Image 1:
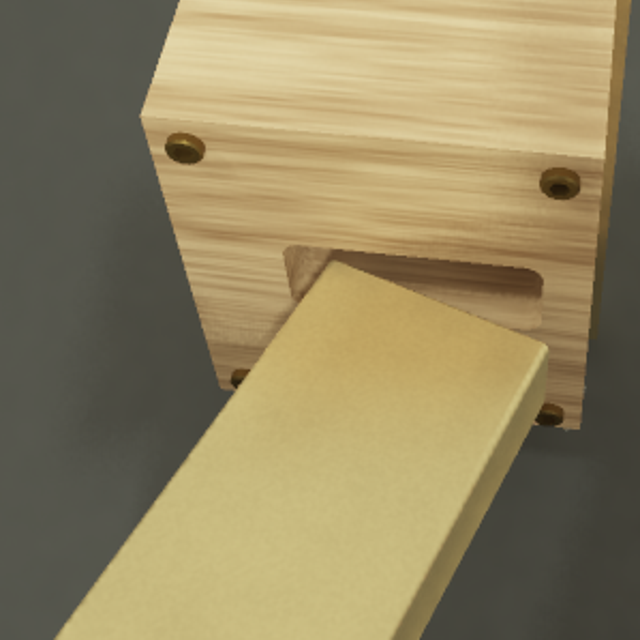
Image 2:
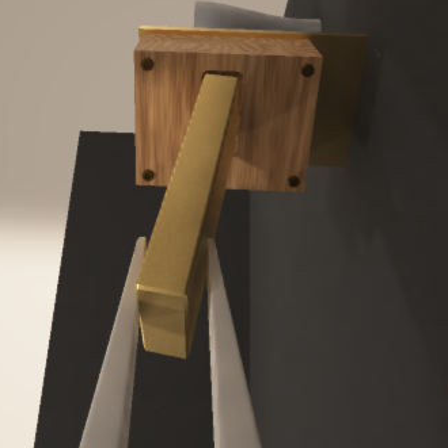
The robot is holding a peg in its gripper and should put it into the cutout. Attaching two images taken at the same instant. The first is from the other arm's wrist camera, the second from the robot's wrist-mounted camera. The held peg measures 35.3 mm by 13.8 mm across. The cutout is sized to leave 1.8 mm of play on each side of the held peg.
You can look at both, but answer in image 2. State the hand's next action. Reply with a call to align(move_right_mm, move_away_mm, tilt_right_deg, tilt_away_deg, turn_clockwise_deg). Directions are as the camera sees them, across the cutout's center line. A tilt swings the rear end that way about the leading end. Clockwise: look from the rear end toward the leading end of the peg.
align(-0.3, 4.6, 11, -18, 0)

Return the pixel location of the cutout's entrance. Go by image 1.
(413, 288)

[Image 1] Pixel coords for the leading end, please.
(437, 328)

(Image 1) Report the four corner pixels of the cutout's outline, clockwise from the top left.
(280, 243), (543, 269), (541, 331), (293, 305)

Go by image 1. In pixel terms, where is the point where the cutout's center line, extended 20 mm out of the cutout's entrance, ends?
(392, 410)

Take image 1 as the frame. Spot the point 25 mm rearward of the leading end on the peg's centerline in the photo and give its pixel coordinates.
(355, 459)

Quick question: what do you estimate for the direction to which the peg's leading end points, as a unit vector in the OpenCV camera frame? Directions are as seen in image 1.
[0.45, -0.56, 0.70]

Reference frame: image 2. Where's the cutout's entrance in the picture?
(220, 115)

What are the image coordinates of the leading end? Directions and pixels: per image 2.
(220, 110)

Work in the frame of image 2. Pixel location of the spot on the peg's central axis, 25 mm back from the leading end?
(210, 150)

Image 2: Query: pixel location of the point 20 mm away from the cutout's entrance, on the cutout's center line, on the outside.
(221, 133)

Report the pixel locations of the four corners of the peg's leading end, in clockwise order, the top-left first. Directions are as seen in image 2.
(206, 74), (237, 77), (233, 142), (205, 138)

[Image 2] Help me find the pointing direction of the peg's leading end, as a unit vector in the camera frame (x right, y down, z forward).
[0.21, -0.66, 0.72]

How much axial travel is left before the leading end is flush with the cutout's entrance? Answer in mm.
6 mm

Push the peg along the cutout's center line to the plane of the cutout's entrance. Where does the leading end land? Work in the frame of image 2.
(220, 104)

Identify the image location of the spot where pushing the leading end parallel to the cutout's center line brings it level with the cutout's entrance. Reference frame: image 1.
(443, 290)
